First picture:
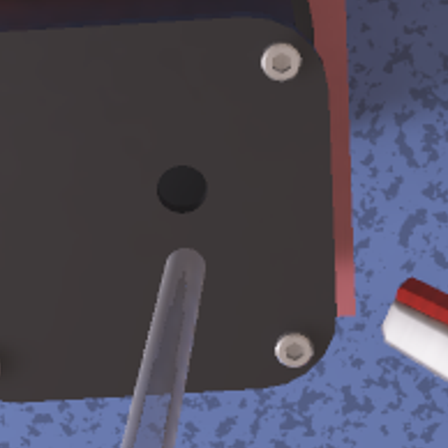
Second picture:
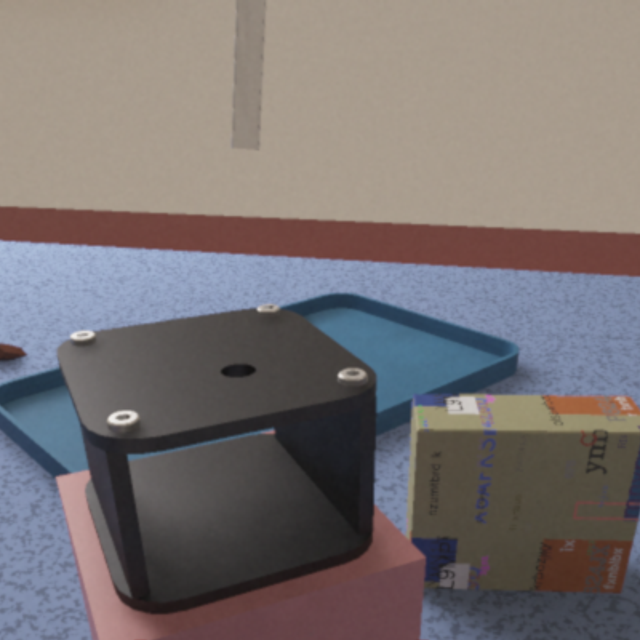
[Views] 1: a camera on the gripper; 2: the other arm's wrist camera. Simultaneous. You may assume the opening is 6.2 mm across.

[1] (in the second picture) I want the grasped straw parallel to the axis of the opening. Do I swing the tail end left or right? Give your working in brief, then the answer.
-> Tip at (245, 148)
10 mm back along its center line: (248, 73)
If it were straight, that would be at (240, 73)
The difference has a component of 7.7 px right
At about 7.01 px/mm, that's 7.7 / 7.01 = 1.1 mm
Its tail end leans asin(1.1 / 10) = 6° that way, so its tip points left
Answer: left

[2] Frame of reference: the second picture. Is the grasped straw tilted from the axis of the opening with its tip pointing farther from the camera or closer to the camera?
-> closer

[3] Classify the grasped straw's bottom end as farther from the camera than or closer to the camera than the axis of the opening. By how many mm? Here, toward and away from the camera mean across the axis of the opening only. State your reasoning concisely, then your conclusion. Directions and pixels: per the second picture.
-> The second picture: tip at (245, 148), opening at (238, 370)
The first picture: tip at (185, 267), opening at (182, 189)
Let g be the gap along the axis, d the offset away from the second picture's camera, and s the offset to the right in the second picture
s ≈ 3.5 mm
In the second picture it looks 32.7 mm out along the axis: 0.93 g + 0.38 d - 0.01 s = 32.7
In the first picture it looks 0.2 mm across the axis (right is positive): -0.96 d + 0.27 s = 0.2
Solving: g = 34.9 mm, d = 0.8 mm
Answer: farther, 0.8 mm
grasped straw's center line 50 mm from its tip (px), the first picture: (155, 411)
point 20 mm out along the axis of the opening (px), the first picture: (183, 248)
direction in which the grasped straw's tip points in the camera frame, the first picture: [0.06, -0.27, 0.96]
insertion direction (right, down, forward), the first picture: [0.00, -0.40, 0.92]
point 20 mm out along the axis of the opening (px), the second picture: (229, 252)
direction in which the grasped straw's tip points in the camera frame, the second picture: [-0.09, 0.91, 0.40]
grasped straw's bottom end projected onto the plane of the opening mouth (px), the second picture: (258, 367)
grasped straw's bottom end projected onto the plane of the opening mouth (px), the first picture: (183, 161)

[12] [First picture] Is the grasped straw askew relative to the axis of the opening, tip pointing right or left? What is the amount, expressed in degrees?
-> right, 3°

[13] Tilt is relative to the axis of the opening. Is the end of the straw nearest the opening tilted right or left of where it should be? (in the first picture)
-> right
